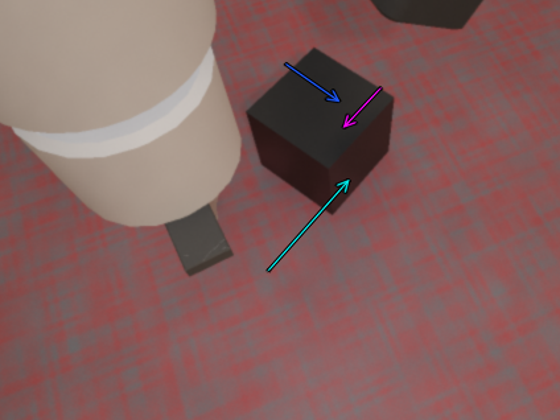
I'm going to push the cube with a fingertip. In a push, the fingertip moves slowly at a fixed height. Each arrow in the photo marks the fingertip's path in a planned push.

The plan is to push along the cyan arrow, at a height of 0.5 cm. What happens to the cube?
It slides, and turns counterclockwise by about 40° (seen from above).
